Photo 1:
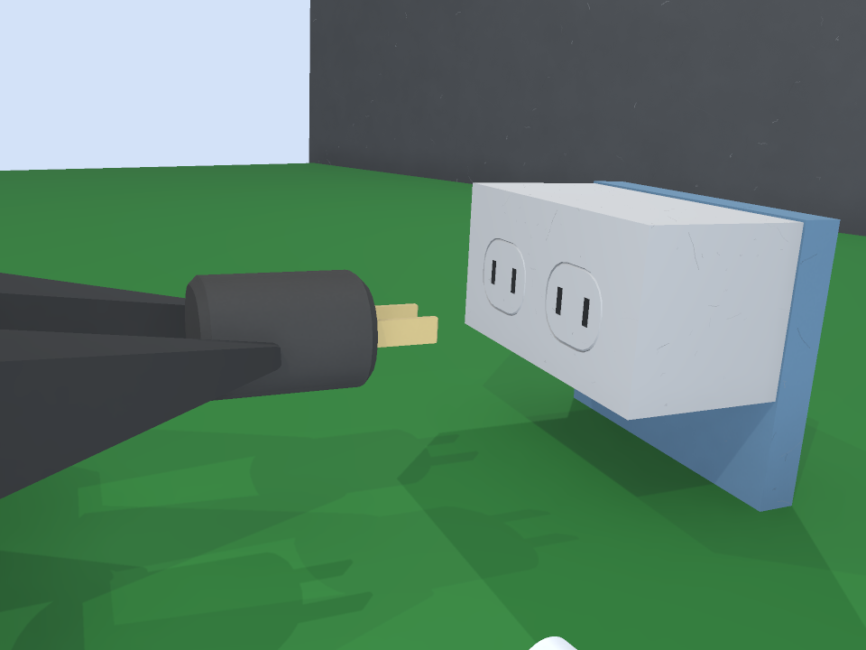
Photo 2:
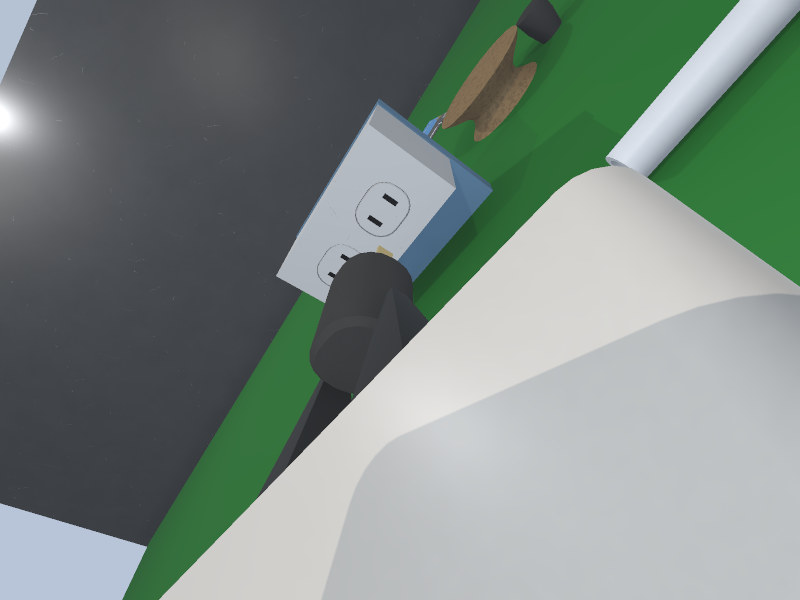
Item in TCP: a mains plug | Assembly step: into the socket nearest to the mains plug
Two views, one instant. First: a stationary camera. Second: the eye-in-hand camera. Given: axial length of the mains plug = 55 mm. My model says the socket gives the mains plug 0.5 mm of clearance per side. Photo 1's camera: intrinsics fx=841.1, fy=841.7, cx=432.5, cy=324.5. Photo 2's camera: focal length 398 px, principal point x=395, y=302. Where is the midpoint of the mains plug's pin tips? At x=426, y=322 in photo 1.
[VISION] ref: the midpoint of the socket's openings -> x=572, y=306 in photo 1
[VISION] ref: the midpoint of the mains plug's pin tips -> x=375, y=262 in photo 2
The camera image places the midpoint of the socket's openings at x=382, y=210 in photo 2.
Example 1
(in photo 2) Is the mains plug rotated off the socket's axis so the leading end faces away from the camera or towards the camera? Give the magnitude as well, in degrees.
0°
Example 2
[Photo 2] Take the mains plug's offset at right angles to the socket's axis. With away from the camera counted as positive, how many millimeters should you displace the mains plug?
-4.9 mm
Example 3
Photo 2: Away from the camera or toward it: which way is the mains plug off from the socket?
away
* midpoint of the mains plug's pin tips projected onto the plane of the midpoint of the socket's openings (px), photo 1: x=562, y=313
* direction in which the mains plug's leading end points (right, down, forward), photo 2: [0.04, -0.58, 0.81]
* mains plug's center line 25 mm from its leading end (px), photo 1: x=327, y=329
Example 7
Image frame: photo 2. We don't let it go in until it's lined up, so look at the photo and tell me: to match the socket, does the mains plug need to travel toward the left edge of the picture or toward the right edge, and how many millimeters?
Toward the left edge, 1.0 mm
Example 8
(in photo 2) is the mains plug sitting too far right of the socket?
yes
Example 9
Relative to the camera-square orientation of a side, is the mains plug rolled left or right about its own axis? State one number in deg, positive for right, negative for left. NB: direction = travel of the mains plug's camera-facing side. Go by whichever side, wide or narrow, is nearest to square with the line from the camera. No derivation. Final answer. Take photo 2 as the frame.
25
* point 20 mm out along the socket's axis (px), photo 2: x=379, y=229
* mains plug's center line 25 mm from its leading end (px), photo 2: x=369, y=299
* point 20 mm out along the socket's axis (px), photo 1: x=502, y=310
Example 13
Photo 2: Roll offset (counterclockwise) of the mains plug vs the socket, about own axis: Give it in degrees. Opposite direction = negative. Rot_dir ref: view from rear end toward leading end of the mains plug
0
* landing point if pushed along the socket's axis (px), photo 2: x=382, y=220
